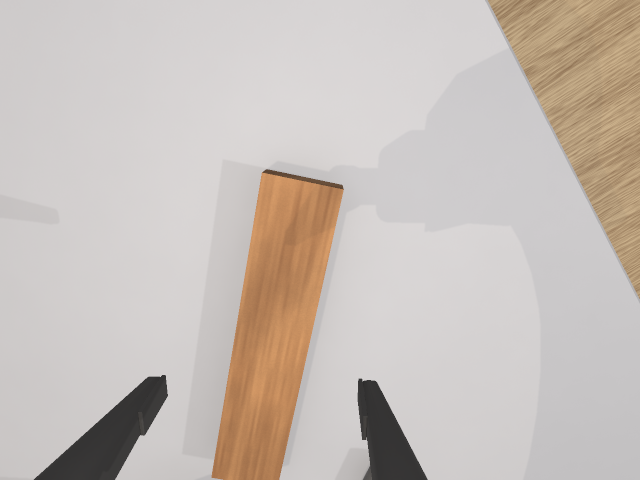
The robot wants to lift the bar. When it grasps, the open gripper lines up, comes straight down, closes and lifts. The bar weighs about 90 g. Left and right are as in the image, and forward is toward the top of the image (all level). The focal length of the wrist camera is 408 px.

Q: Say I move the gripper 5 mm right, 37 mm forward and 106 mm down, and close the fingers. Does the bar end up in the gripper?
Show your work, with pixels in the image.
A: Open fingertips: (241, 209) and (353, 211)
Their height above the table: 8 mm
Way in: clear.
The fingers overlap it by 10 mm from their tips.
Width at the pads: 44 mm
Once gripped, the pads press on it about 10° from head-on.
Weight: about 90 g
Center of mass: (272, 341), 82 mm horizontally from the middle of where it's gripped
The pads can hold that.
Answer: Yes.

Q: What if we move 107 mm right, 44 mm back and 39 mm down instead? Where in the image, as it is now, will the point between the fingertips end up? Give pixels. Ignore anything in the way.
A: (521, 420)

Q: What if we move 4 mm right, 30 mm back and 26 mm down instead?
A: (284, 411)

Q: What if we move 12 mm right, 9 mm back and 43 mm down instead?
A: (304, 343)

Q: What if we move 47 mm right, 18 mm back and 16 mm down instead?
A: (396, 403)

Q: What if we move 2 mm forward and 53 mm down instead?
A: (279, 309)

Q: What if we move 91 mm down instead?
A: (287, 282)

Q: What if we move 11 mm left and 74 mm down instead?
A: (261, 295)

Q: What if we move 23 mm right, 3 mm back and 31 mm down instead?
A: (331, 346)
